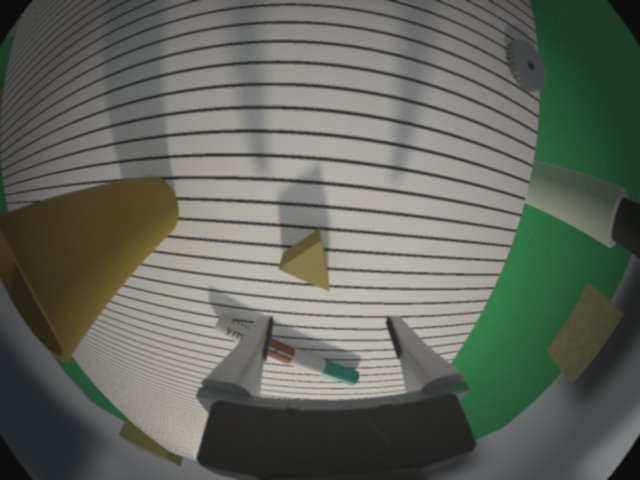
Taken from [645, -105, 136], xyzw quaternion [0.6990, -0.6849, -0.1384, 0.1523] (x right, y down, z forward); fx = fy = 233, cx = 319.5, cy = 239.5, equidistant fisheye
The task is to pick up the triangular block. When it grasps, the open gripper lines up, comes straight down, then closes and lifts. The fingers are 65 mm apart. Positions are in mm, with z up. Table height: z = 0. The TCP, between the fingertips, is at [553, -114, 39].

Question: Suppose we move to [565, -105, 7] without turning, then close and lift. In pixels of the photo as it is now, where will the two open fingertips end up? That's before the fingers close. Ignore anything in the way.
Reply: [265, 270] and [363, 272]

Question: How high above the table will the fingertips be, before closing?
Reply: 7 mm

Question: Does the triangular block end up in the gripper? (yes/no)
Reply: yes
